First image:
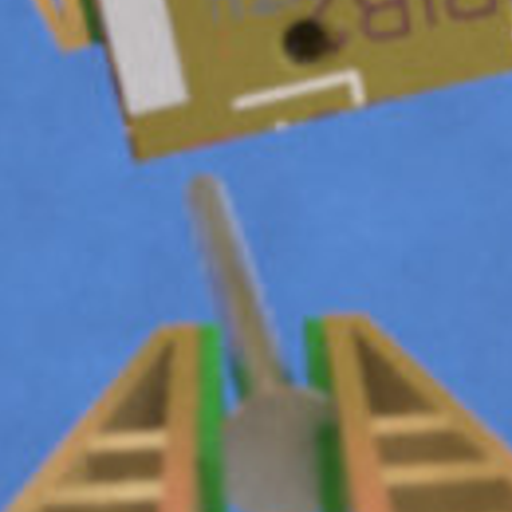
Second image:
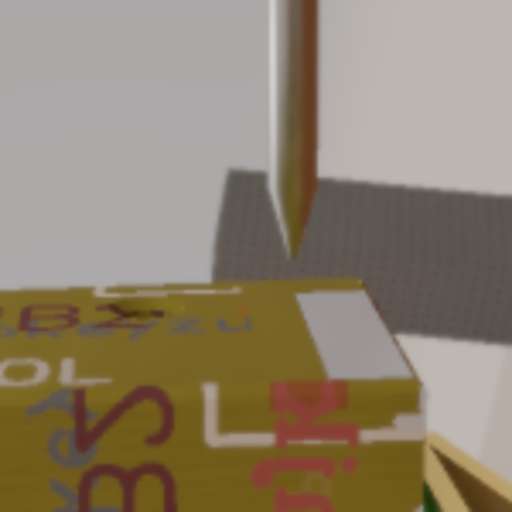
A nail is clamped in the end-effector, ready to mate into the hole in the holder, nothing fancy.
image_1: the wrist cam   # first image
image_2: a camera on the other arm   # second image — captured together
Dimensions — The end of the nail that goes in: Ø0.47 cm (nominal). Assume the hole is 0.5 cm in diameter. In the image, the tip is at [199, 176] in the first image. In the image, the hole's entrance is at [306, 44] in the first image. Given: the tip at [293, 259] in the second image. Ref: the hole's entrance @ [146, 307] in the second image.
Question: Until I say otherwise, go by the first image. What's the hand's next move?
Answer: Move the nail 12 mm right and 14 mm up in the image. Then slide it straight in.
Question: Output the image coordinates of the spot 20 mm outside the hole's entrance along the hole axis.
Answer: [335, 84]
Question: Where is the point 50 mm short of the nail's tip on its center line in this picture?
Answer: [253, 352]
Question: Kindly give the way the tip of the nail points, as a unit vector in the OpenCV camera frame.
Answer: [-0.09, -0.36, 0.93]
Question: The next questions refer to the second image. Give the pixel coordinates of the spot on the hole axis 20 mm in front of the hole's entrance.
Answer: [139, 81]
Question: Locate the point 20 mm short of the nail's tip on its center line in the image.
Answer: [293, 46]
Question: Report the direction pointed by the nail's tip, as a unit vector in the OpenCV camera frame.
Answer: [0.04, 0.94, 0.35]
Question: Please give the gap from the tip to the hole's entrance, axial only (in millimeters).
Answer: 1 mm
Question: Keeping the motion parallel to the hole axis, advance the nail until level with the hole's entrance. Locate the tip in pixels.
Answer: [292, 270]
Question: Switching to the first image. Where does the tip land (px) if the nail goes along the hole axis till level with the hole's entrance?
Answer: [198, 173]
